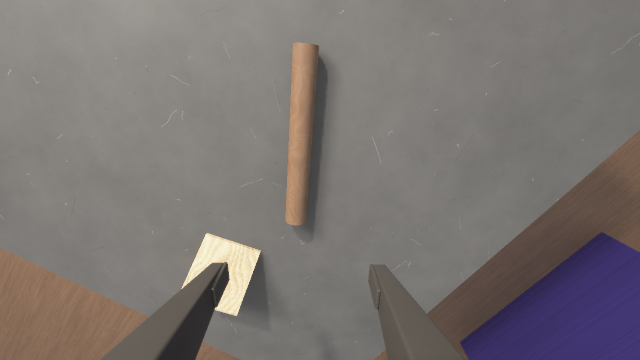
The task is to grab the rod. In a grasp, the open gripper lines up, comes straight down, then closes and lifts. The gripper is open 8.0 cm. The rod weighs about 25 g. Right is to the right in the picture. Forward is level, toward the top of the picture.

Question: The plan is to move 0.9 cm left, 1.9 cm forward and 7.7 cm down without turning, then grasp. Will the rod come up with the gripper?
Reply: No

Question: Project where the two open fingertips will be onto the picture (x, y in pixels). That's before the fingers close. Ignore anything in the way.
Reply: [245, 188] and [342, 189]

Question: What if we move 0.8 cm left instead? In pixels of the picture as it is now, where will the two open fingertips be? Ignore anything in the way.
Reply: [215, 270] and [355, 272]

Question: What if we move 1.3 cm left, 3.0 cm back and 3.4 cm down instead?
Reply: [231, 272] and [340, 273]

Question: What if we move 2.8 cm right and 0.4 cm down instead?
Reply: [279, 266] and [416, 267]

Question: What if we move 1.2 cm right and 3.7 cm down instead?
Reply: [263, 234] and [376, 236]
